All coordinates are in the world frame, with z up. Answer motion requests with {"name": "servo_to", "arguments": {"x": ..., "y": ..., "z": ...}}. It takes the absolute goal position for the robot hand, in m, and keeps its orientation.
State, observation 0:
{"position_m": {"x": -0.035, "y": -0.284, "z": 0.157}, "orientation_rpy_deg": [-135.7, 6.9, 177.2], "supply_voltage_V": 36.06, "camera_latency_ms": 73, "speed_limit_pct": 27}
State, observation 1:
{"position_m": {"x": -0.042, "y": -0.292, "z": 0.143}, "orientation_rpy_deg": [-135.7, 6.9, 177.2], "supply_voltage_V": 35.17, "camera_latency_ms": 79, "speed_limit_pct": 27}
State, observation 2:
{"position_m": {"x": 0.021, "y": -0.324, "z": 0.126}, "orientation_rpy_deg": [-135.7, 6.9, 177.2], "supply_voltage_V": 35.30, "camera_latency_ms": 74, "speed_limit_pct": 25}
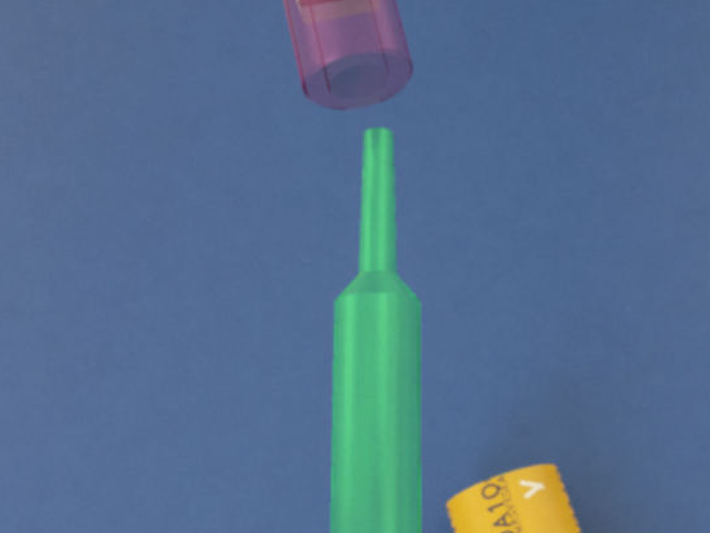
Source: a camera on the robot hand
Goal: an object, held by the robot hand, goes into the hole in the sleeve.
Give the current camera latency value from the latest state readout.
74 ms
